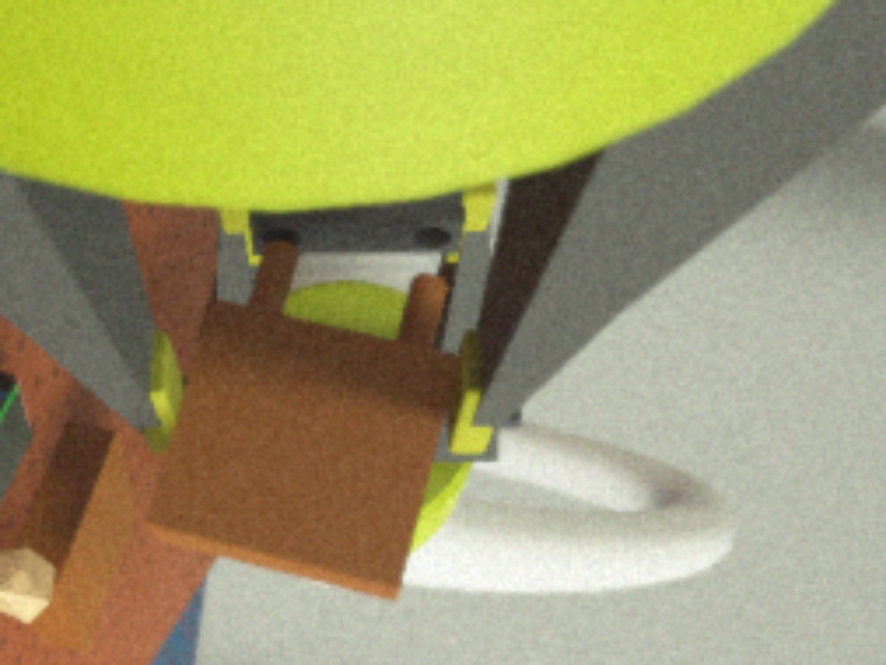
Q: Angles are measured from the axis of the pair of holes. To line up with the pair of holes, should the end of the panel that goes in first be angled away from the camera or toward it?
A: away
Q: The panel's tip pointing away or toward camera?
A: toward
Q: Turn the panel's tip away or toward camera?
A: away
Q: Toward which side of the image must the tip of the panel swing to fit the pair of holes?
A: Left
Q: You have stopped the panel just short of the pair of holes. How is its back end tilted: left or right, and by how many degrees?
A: Left, 14.6°
